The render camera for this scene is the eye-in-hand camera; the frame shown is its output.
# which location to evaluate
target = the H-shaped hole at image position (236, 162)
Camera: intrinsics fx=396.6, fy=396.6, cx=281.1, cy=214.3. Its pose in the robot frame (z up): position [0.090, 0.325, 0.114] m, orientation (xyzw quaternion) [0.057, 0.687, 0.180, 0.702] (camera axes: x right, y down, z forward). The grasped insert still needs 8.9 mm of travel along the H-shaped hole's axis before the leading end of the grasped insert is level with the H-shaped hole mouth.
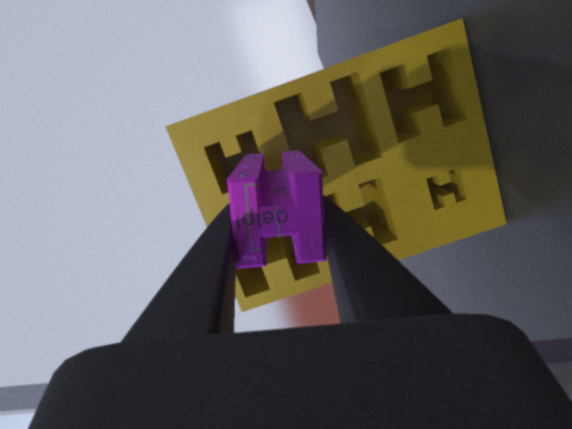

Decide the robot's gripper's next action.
Twist the grasped insert 15° counterclockwise, as seen from its rear end. Shift the grasped insert 21 mm left and 8 mm up in the image. Then push it straight in.
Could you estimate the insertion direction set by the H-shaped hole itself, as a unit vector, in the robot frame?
[1.00, -0.07, 0.00]
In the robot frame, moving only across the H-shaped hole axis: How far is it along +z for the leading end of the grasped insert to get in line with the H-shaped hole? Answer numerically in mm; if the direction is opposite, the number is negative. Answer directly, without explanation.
18
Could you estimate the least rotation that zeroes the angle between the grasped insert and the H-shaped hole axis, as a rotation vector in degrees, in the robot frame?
[0, 0, -1]
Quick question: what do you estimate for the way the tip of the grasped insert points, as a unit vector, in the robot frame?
[1.00, -0.05, 0.00]
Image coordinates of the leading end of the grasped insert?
(274, 178)
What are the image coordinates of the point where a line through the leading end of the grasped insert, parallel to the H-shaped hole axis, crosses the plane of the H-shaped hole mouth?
(274, 176)
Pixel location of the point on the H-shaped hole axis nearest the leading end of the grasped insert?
(235, 164)
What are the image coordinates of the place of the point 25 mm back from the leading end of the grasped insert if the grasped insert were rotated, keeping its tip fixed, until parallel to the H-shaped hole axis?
(275, 186)
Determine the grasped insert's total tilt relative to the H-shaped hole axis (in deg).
1
